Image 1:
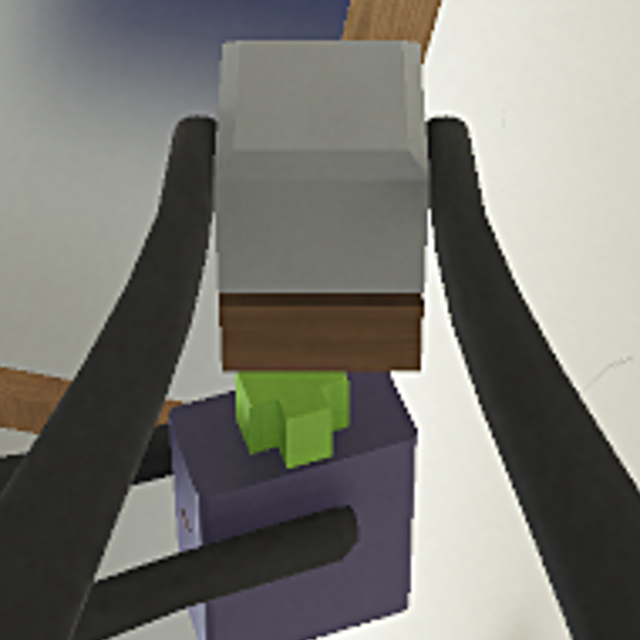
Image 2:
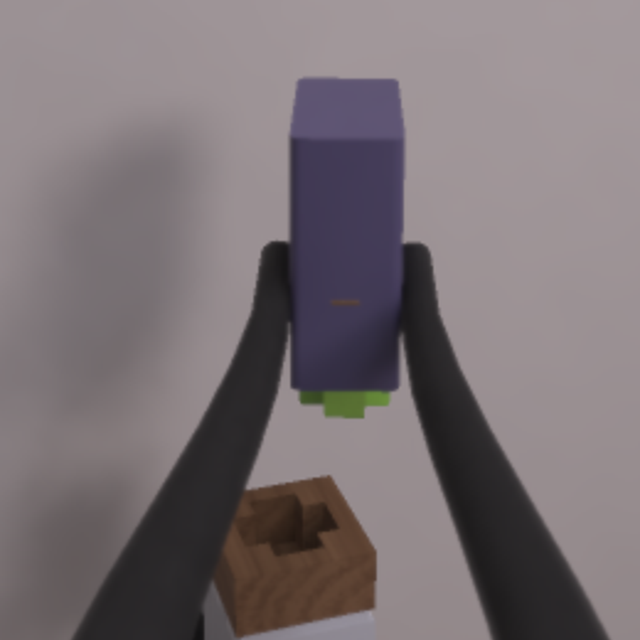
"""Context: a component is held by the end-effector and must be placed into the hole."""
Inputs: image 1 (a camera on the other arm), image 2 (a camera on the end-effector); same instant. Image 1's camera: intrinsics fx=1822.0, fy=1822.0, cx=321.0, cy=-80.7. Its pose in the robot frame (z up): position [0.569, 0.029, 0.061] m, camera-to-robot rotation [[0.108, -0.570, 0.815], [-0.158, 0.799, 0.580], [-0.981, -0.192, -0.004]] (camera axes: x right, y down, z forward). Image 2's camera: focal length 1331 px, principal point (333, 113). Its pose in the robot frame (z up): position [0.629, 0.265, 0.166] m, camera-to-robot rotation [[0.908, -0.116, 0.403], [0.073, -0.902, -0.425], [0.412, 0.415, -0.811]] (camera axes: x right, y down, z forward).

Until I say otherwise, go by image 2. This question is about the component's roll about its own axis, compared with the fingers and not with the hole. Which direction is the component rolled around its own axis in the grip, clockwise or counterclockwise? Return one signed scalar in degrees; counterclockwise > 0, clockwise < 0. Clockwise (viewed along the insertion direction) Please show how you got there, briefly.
Across its leading end, its midline runs from (302, 395) to (386, 396)
Square in the fingers, that would run from (302, 395) to (386, 396)
So it's rolled about 0°
Answer: 0
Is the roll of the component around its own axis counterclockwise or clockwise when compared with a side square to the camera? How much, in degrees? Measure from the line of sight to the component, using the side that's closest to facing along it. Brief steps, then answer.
Across its leading end, its midline runs from (302, 395) to (386, 396)
Square to the camera, that would run from (302, 395) to (386, 396)
So it's rolled about 0°
Answer: 0 degrees
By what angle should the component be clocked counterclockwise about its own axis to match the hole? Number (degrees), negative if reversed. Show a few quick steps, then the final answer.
Across its leading end, its midline runs from (302, 395) to (386, 396)
Matched to the hole, that would run from (304, 402) to (384, 390)
So it's rolled about 19° clockwise
Answer: 19
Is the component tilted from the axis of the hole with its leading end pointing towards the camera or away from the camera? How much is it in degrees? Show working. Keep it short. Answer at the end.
Leading end at (344, 396)
30 mm back along its center line: (347, 153)
If it were straight, that would be at (347, 153)
The difference has a component of 0.0 px towards the camera
At about 2.89 px/mm, that's 0.0 / 2.89 = 0.0 mm
Its rear end leans asin(0.0 / 30) = 0° that way
Answer: 0 degrees
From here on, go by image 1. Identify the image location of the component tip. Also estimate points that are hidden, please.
(291, 375)
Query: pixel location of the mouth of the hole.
(321, 297)
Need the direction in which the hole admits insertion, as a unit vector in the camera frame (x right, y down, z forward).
[0.00, -0.82, -0.57]
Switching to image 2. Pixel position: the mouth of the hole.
(285, 523)
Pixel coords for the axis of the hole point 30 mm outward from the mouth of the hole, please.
(284, 297)
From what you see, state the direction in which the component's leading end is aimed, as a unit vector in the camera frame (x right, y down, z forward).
[-0.01, 0.96, 0.29]
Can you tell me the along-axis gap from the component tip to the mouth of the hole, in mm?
17.8
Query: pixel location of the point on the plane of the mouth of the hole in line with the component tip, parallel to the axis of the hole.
(343, 527)
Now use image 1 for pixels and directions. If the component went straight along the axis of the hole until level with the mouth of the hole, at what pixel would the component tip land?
(290, 246)
